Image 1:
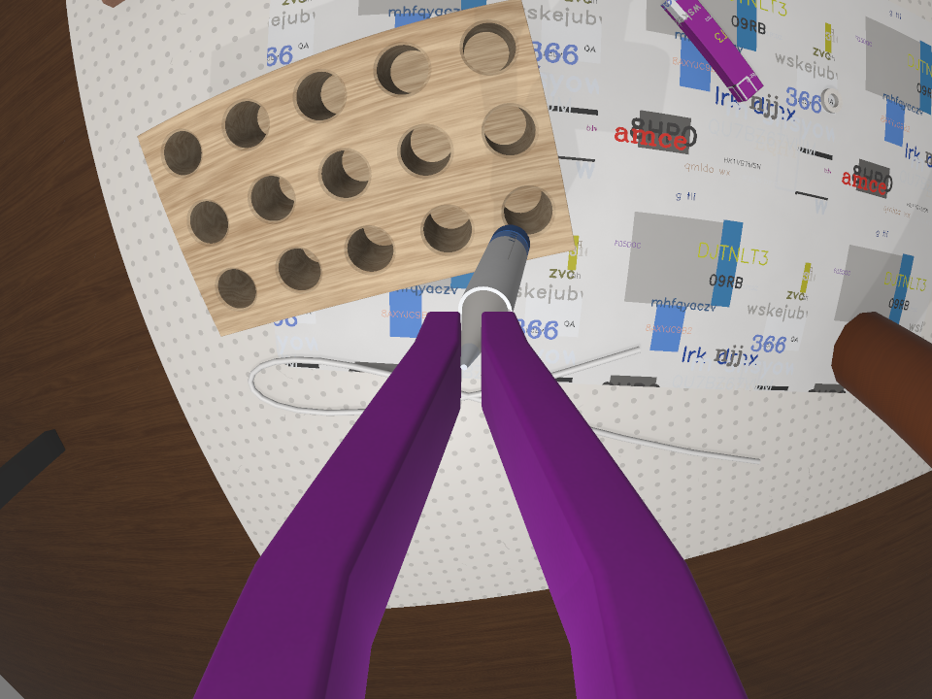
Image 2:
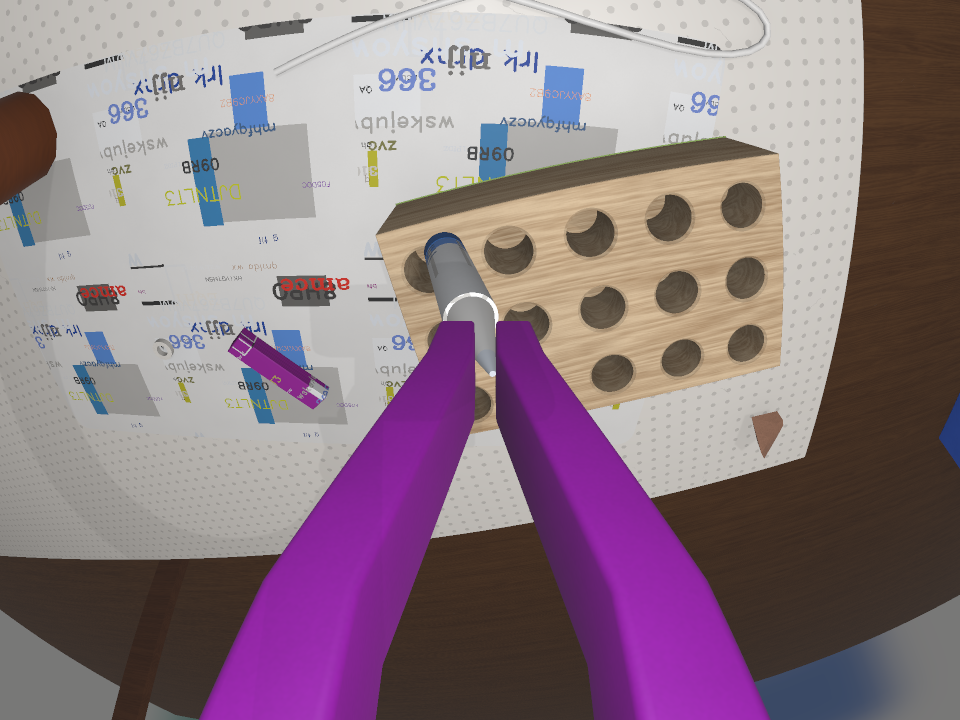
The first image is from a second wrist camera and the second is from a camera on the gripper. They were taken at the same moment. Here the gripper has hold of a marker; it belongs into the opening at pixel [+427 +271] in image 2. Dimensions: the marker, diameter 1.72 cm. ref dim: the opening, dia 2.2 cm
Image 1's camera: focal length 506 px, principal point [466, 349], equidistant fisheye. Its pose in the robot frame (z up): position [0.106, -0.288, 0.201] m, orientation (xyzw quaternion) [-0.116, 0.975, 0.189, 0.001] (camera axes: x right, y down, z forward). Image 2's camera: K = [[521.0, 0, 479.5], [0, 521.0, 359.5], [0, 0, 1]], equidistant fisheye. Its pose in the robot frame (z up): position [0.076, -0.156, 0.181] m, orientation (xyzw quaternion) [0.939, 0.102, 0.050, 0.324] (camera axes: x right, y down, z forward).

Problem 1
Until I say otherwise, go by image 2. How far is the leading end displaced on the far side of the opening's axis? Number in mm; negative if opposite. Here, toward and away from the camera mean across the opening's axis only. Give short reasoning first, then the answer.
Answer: Image 2: leading end at [443, 250], opening at [427, 271]
Image 1: leading end at [510, 242], opening at [528, 211]
Let g be the gap along the axis, d the offset away from image 2's camera, and s the offset to the right in image 2
s ≈ 4.4 mm
In image 2 it looks -10.5 mm out along the axis: 0.36 g + 0.93 d - 0.02 s = -10.5
In image 1 it looks 9.5 mm out along the axis: 0.27 g - 0.73 d - 0.63 s = 9.5
Solving: g = 7.4 mm, d = -14.1 mm
Final answer: -14.1
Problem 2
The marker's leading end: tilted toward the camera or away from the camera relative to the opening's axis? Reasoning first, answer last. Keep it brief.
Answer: Leading end at [443, 250]
50 mm back along its center line: [461, 293]
If it were straight, that would be at [433, 295]
The difference has a component of 7.8 px toward the camera
At about 2.72 px/mm, that's 7.8 / 2.72 = 2.9 mm
Its rear end leans asin(2.9 / 50) = 3° that way, so its leading end points away from the camera
Final answer: away
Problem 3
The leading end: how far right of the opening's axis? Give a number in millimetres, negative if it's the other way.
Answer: 4.4
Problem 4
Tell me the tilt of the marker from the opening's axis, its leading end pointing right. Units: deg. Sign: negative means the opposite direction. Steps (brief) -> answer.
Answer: Leading end at [443, 250]
50 mm back along its center line: [461, 293]
If it were straight, that would be at [433, 295]
The difference has a component of 26.3 px right
At about 2.95 px/mm, that's 26.3 / 2.95 = 8.9 mm
Its rear end leans asin(8.9 / 50) = 10° that way, so its leading end points left
Final answer: -10
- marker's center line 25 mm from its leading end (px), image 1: [503, 262]
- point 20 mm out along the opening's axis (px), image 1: [533, 224]
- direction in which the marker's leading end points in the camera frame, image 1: [0.20, -0.50, 0.85]
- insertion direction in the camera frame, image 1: [0.01, -0.50, 0.87]
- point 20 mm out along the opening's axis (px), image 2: [423, 288]
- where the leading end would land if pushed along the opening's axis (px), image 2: [445, 245]
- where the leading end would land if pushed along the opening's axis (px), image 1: [509, 237]
